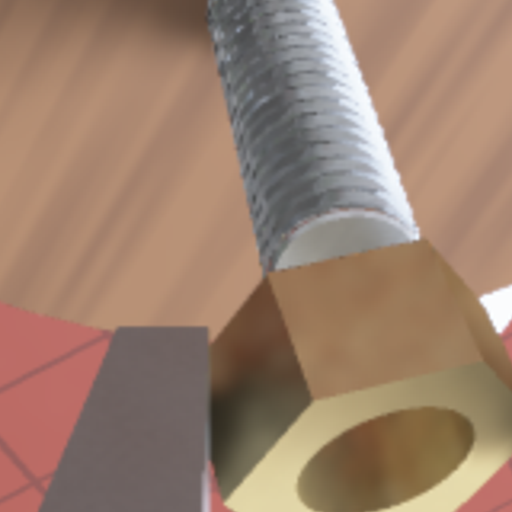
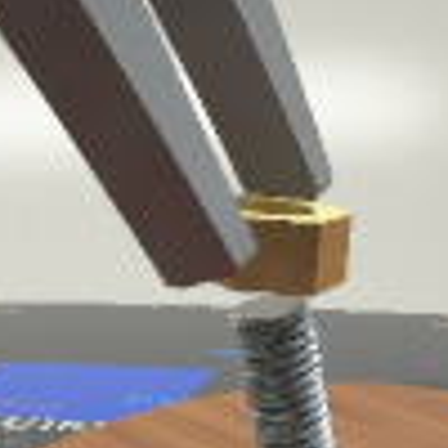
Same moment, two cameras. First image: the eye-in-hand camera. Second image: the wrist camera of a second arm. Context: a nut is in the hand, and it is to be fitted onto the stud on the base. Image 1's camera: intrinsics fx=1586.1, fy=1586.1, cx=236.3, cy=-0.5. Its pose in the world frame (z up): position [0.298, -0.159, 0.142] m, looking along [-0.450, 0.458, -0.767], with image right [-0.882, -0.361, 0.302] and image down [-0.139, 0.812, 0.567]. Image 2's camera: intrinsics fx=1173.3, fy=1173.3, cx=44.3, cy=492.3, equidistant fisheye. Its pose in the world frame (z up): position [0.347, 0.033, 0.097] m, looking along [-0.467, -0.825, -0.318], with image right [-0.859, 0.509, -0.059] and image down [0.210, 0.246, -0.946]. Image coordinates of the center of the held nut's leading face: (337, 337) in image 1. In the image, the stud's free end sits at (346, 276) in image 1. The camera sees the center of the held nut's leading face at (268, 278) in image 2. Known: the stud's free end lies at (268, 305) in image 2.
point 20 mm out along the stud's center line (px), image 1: (408, 489)
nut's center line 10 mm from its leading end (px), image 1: (385, 460)
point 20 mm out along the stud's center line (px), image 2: (241, 170)
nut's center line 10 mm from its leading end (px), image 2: (273, 208)
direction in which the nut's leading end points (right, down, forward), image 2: [-0.02, 0.91, 0.41]
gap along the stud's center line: 4.5 mm
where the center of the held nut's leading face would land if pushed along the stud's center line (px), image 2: (273, 308)
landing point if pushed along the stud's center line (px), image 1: (325, 295)

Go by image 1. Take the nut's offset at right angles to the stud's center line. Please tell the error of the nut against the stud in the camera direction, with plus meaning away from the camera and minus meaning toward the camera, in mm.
+1.2 mm

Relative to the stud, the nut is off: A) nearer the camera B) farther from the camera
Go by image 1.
B

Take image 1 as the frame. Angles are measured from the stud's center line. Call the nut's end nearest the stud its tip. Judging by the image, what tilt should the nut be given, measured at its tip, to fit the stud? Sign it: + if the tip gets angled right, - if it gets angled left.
5.3°

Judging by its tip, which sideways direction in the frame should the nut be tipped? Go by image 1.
Right

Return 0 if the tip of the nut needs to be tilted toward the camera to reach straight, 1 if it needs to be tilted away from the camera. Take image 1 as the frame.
1

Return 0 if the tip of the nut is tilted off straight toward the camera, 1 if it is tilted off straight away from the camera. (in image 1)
0

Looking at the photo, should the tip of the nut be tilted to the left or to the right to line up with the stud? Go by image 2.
To the right.

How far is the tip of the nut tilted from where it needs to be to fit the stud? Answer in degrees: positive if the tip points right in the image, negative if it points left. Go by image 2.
-14.8°
